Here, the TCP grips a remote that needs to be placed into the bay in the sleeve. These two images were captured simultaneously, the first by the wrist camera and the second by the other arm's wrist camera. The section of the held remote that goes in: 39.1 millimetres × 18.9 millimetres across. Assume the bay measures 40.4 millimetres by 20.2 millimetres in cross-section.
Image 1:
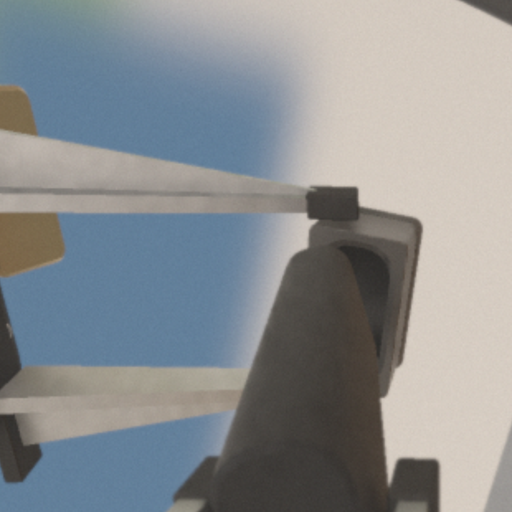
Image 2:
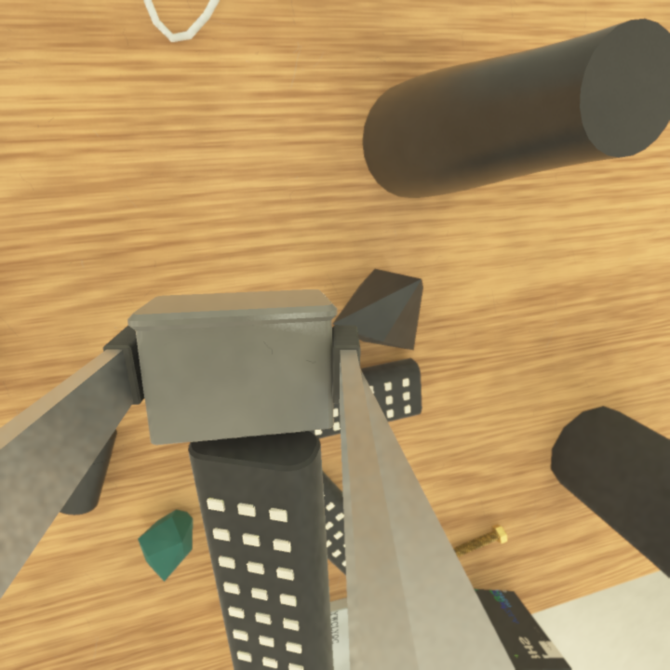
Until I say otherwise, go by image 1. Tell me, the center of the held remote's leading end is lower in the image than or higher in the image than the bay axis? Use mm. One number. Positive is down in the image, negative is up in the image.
-2.6
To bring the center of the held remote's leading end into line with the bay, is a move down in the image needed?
yes
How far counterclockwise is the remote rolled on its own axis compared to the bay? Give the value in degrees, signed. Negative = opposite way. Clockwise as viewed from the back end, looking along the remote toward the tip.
+23
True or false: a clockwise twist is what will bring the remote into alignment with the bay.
True
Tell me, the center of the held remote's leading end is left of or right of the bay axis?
left
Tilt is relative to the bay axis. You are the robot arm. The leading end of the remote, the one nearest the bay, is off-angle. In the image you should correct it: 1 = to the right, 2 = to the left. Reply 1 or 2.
1
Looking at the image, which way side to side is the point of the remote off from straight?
Left
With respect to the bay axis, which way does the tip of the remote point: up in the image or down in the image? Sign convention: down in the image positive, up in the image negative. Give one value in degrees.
+1
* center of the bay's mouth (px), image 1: (350, 316)
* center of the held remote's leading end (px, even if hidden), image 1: (332, 313)
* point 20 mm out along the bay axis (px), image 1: (338, 336)
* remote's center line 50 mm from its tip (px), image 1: (327, 369)
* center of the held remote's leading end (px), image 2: (253, 441)
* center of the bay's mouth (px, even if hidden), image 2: (246, 415)
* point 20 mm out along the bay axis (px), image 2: (251, 474)
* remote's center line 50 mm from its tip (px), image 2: (269, 561)
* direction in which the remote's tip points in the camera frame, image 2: [-0.03, -0.92, -0.40]
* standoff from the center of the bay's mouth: 6.6 mm
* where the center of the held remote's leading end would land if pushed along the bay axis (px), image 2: (252, 420)
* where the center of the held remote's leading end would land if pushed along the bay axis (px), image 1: (336, 307)
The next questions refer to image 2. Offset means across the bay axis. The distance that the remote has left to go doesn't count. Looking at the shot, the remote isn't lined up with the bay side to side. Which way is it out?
Right
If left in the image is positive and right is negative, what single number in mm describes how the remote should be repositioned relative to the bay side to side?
+1.6 mm
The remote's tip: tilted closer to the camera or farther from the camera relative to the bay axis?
closer
